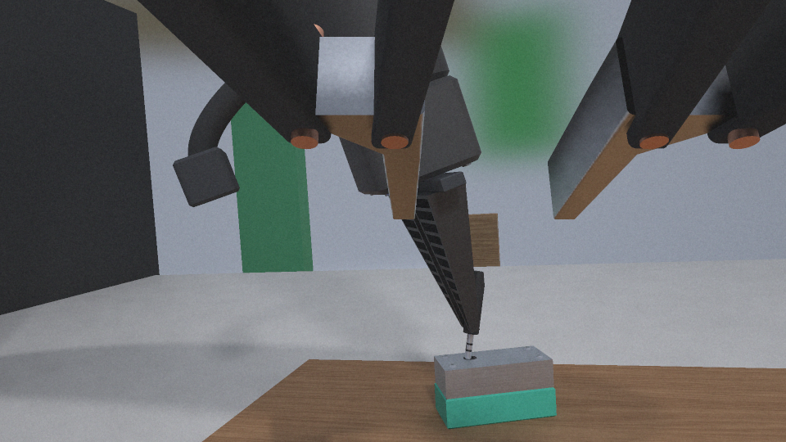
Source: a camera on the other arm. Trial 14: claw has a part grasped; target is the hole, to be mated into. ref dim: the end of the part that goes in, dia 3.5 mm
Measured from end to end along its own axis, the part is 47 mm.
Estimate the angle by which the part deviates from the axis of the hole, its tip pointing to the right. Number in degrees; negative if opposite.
-10

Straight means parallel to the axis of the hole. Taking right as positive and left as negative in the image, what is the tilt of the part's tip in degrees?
-10°

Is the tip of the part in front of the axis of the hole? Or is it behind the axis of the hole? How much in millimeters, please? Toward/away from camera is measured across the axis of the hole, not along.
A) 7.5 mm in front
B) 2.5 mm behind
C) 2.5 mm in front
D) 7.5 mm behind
A

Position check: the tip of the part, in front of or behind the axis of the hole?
in front

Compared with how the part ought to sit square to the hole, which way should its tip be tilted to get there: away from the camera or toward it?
Away from the camera

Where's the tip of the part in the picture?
[467, 358]

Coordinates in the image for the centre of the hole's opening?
[469, 357]

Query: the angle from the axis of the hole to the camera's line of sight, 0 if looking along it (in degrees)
73

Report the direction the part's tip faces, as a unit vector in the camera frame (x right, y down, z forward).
[-0.12, 0.99, 0.02]

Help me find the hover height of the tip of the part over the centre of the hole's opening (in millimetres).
1.9

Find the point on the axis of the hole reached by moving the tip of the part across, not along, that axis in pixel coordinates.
[469, 354]

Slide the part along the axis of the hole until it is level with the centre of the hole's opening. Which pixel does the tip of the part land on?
[467, 362]
